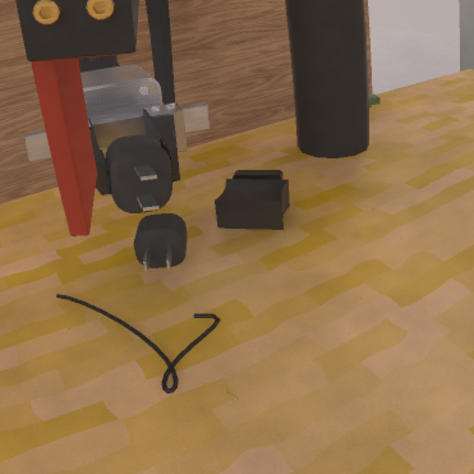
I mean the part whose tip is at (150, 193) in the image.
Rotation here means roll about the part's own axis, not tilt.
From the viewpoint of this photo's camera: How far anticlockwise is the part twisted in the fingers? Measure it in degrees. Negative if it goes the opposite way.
-4
